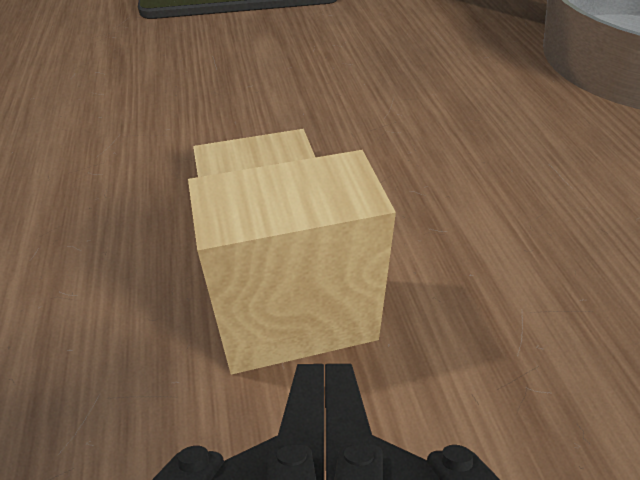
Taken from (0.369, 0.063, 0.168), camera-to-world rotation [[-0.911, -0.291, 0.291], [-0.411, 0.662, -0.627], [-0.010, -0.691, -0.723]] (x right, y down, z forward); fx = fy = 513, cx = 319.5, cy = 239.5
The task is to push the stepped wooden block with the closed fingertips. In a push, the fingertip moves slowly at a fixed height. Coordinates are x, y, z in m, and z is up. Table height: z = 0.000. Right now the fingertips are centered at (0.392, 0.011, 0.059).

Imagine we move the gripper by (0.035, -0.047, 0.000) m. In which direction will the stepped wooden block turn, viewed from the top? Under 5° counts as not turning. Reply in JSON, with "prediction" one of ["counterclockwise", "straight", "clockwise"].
{"prediction": "straight"}
